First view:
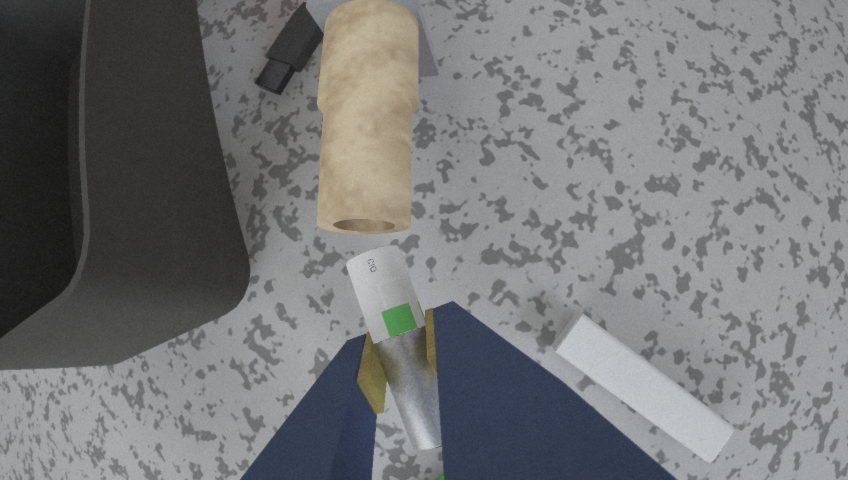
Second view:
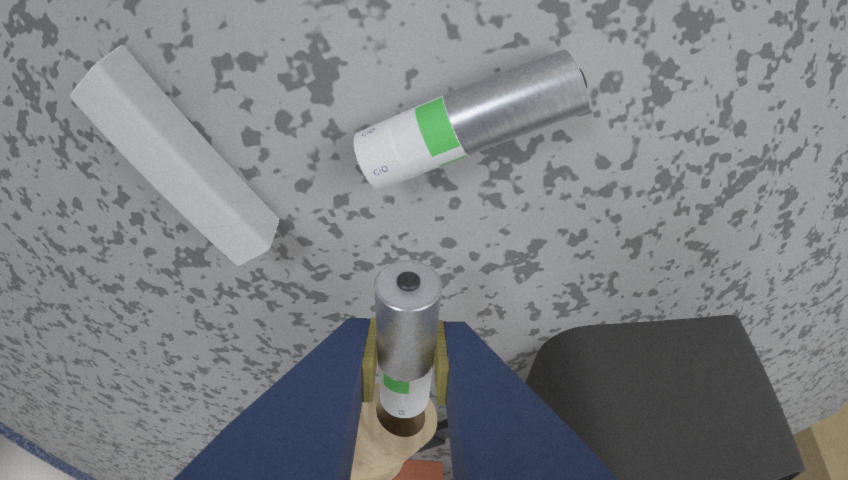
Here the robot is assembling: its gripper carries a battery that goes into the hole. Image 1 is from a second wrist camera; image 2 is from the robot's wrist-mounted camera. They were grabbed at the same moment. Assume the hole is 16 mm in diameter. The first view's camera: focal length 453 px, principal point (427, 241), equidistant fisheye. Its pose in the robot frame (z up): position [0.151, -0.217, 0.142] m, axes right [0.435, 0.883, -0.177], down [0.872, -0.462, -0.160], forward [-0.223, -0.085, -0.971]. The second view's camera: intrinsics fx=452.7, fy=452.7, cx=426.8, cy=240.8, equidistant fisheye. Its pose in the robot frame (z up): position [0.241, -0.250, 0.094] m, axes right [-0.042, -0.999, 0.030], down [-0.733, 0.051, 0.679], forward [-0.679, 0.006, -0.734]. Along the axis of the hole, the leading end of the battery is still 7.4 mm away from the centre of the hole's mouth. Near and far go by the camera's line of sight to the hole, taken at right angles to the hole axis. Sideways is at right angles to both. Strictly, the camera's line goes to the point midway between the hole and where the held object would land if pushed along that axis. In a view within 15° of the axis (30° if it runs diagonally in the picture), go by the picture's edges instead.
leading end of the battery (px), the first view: (372, 255)
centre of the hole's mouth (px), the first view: (364, 225)
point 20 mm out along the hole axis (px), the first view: (363, 304)
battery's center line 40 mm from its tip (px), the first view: (426, 403)
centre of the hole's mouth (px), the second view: (401, 413)
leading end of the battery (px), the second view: (404, 397)
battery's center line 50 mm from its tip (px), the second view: (408, 283)
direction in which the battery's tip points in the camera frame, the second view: [-0.06, 0.74, 0.67]
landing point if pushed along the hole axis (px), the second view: (395, 407)
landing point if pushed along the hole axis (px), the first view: (372, 226)
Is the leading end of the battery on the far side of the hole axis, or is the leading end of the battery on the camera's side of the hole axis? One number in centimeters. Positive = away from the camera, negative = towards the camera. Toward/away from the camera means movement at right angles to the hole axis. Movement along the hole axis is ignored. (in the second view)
0.0
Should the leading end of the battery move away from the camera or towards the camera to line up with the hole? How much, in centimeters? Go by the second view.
0.0 cm
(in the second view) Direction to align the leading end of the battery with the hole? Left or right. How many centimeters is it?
right, 0.2 cm
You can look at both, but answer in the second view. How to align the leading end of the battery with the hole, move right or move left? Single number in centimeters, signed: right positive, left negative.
0.2
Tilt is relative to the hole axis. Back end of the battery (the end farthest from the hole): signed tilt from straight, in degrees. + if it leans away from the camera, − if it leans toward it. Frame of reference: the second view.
-12°
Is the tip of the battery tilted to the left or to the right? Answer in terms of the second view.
The tip is tilted to the right.
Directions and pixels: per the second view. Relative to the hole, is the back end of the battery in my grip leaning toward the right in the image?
No
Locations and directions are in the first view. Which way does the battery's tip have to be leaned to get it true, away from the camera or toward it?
Toward
